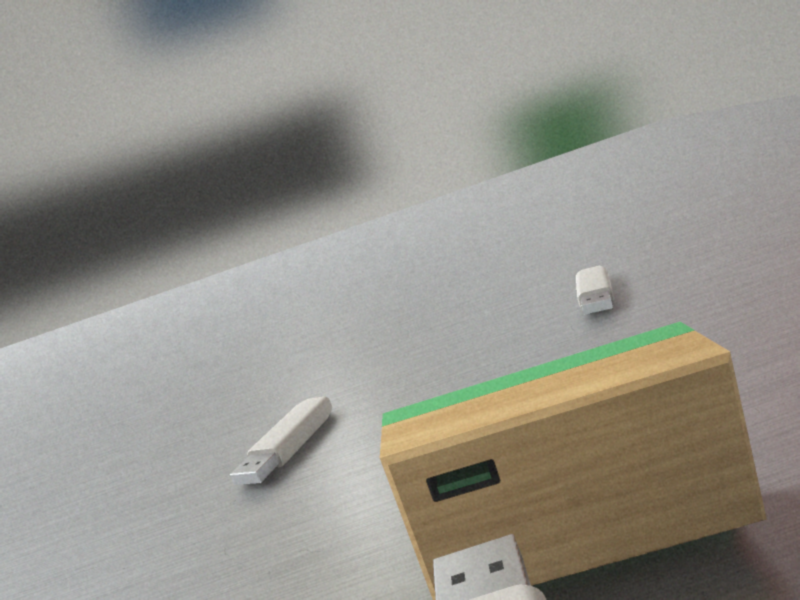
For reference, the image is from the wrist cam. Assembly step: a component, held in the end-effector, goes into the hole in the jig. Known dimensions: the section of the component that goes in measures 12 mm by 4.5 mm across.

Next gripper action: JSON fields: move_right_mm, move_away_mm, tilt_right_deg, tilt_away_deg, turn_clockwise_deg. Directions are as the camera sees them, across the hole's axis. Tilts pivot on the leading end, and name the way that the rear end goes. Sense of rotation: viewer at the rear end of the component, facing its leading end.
{"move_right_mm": 0.0, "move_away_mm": 0.0, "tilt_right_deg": 0, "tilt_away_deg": 0, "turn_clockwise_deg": 2}
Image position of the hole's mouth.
(463, 480)
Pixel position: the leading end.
(477, 558)
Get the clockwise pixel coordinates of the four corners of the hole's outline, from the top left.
(424, 478), (493, 458), (501, 482), (433, 503)
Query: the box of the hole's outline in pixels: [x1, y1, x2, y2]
[424, 458, 501, 503]
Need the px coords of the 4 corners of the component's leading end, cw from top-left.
(432, 558), (513, 532), (523, 558), (443, 584)
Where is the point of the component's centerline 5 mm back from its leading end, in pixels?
(482, 582)
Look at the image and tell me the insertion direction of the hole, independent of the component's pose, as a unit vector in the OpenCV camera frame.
[0.01, -0.23, 0.97]
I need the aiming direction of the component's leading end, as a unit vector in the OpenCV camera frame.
[0.01, -0.23, 0.97]
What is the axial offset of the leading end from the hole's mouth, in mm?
21.1
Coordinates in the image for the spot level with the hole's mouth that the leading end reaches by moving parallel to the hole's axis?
(463, 480)
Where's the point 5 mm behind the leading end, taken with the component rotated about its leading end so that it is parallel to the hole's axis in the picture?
(482, 583)
